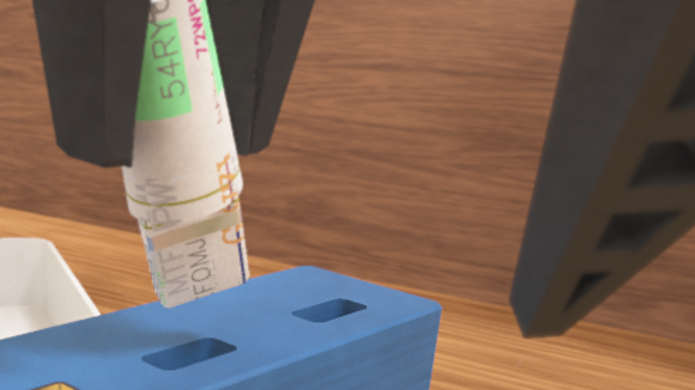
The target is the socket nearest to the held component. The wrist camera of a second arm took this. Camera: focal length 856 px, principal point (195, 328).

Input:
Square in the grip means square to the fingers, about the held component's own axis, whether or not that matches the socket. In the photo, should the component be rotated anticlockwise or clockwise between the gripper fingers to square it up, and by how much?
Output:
It should be rotated 25° anticlockwise between the fingers.
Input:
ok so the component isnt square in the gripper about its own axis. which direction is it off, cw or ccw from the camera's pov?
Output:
cw
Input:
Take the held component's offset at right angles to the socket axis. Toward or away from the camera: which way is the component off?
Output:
Away from the camera
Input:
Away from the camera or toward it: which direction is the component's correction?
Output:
Toward the camera.
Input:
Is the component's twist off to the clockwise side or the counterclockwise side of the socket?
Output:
clockwise
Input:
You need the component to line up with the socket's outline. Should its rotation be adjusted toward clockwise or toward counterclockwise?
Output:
It should be adjusted toward counterclockwise.
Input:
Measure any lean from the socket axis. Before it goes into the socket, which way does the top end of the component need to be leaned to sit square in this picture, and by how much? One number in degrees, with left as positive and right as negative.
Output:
-11°
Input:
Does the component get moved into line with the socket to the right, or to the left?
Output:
left
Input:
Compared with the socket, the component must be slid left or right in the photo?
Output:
Left
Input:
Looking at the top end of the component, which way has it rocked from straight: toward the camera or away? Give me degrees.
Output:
Toward the camera, 22°
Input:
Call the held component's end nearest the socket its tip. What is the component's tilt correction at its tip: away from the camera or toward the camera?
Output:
The tip needs 22° toward the camera.
